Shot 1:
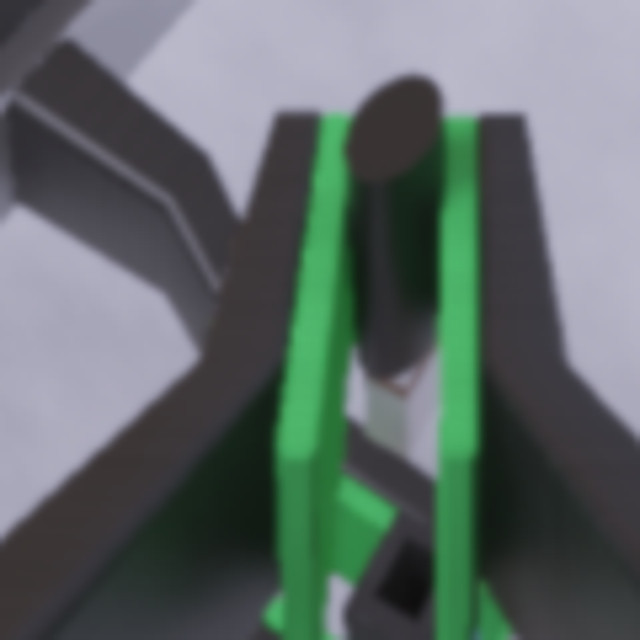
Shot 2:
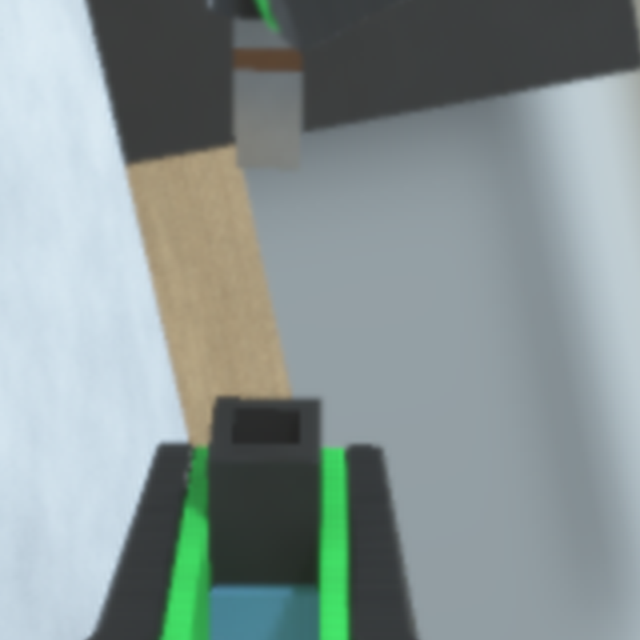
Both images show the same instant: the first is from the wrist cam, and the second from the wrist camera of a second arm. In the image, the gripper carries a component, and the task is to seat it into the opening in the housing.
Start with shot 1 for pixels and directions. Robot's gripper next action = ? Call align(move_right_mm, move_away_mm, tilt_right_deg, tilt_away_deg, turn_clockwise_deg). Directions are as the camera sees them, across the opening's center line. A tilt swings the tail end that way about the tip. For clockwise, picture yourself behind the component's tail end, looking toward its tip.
align(0.1, 0.3, 0, 0, 0)

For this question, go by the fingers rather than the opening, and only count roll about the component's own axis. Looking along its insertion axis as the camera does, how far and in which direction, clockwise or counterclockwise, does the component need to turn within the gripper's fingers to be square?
It needs to turn 28° counterclockwise in the fingers.

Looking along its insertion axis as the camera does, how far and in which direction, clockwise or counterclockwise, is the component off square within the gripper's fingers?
It's 28° clockwise off square in the fingers.

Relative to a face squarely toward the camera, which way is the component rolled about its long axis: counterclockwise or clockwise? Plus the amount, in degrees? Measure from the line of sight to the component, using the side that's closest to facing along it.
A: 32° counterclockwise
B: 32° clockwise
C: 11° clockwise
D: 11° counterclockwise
B
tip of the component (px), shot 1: (404, 420)
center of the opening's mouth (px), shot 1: (411, 578)
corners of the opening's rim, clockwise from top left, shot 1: (406, 535), (450, 560), (416, 623), (372, 596)
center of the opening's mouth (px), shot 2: (266, 425)
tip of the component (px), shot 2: (268, 157)
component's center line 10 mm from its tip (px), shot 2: (268, 53)
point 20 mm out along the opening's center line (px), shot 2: (265, 244)
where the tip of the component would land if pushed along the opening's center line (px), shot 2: (269, 425)
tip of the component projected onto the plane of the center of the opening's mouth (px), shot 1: (410, 581)

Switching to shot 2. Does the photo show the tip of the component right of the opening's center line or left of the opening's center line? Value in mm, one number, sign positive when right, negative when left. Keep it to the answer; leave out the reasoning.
0.3
